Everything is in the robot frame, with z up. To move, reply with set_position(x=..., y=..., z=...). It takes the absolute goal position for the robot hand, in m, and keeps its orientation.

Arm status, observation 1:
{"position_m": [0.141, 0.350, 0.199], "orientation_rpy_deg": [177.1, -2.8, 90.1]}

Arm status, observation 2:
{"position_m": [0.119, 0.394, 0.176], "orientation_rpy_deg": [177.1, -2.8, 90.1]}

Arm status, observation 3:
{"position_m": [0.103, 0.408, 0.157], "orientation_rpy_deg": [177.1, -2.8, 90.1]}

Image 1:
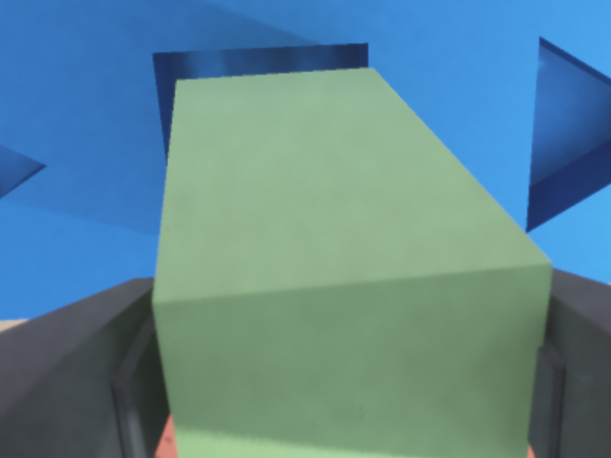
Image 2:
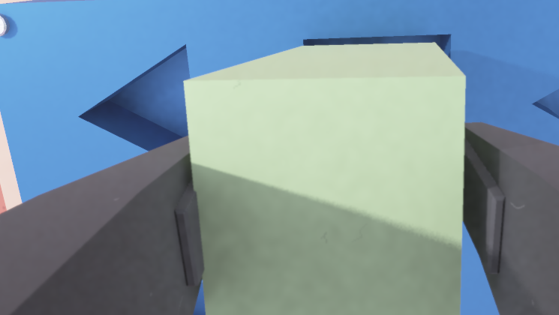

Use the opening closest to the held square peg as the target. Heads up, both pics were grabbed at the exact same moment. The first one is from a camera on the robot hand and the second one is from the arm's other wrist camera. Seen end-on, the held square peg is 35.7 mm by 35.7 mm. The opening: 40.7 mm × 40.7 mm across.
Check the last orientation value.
[177.1, -2.8, 90.1]
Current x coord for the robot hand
0.103
